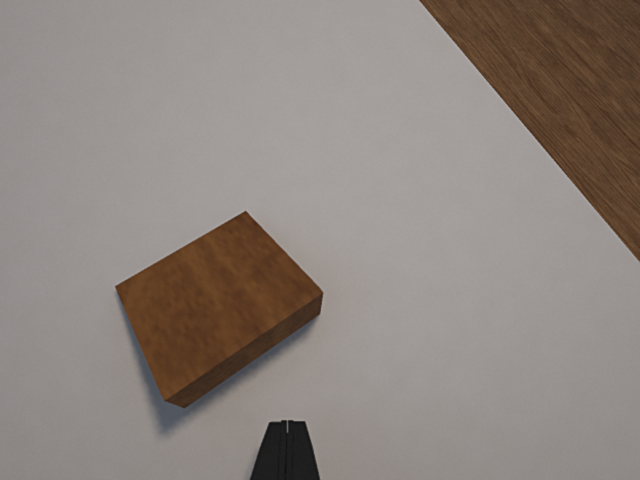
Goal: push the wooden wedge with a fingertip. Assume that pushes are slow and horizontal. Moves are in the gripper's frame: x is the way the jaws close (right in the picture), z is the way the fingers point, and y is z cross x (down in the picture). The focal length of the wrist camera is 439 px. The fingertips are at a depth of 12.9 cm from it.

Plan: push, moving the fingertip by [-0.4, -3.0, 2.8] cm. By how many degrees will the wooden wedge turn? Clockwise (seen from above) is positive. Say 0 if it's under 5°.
-22
